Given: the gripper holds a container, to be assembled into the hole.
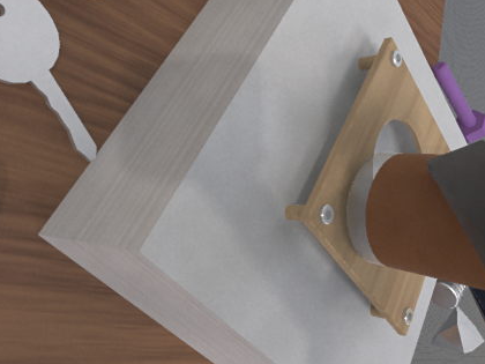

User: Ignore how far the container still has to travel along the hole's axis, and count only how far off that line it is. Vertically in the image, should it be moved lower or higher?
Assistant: Higher
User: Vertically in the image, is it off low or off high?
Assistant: Low
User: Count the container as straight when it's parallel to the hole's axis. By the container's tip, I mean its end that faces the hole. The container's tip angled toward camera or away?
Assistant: away
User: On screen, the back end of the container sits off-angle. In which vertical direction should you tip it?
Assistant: Up
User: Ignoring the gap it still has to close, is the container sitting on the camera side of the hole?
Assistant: Yes
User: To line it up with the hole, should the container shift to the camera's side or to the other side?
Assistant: the other side
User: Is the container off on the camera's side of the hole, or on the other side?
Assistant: the camera's side
